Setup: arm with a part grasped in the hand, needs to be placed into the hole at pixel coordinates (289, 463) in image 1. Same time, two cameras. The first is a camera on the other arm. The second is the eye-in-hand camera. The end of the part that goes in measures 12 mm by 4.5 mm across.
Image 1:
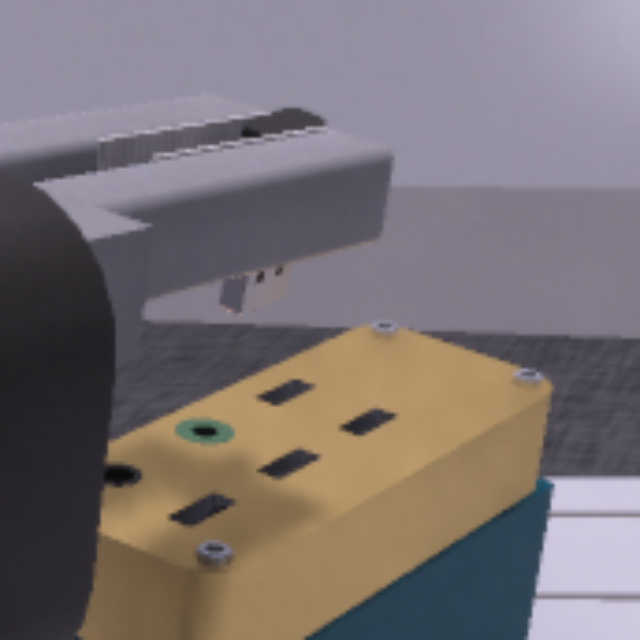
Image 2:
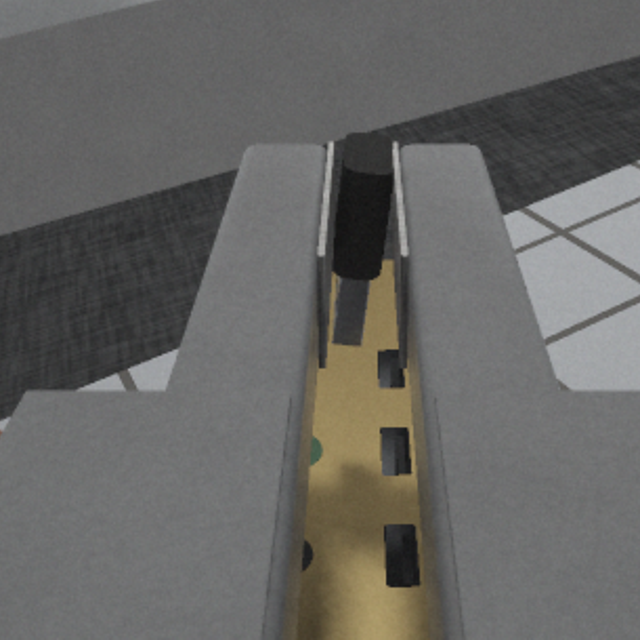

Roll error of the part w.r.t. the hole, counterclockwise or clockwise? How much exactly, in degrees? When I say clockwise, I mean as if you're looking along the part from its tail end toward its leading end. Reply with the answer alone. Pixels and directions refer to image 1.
clockwise, 1°
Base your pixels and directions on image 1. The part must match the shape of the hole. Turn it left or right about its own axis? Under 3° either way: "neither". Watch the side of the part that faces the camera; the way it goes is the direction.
neither
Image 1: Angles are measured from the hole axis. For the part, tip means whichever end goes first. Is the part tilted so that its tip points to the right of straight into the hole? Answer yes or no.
no
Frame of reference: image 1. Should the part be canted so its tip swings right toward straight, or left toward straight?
Right
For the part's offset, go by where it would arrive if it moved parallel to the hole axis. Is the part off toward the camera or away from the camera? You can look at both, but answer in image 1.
away from the camera
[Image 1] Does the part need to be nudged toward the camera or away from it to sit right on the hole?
Toward it
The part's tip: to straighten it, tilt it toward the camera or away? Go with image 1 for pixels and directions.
Toward, by 4°.
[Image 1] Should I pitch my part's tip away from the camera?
No.
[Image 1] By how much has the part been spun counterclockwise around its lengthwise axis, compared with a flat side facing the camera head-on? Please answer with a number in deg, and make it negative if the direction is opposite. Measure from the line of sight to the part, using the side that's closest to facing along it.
-32
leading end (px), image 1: [252, 301]
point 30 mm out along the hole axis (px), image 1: [306, 287]
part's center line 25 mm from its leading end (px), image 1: [280, 149]
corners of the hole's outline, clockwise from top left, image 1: [255, 470], [298, 447], [323, 456], [279, 480]
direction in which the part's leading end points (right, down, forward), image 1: [-0.18, 0.80, 0.58]
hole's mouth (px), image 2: [395, 450]
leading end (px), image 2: [347, 324]
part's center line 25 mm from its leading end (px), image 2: [366, 178]
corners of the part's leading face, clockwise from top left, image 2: [333, 302], [361, 305], [361, 348], [331, 345]
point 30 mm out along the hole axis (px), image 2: [397, 293]
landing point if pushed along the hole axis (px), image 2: [348, 462]
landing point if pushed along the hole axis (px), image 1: [239, 454]
